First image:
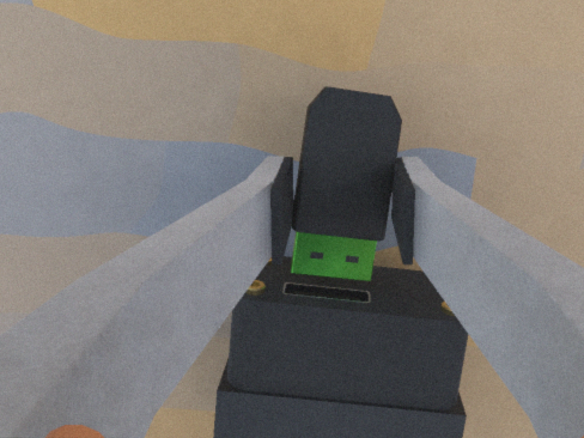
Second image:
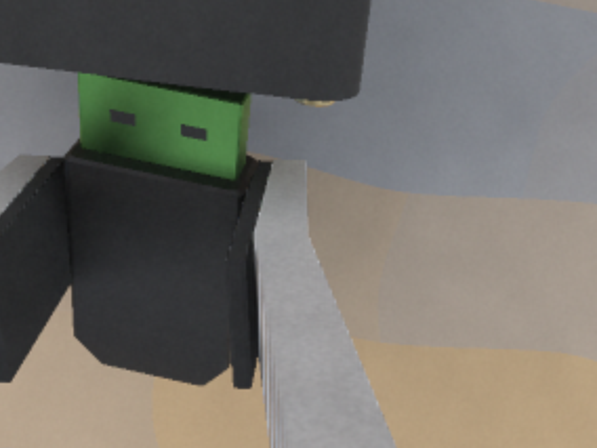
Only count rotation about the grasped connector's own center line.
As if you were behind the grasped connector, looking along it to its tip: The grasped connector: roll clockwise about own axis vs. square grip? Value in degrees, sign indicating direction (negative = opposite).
-7.6

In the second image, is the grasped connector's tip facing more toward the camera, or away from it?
toward
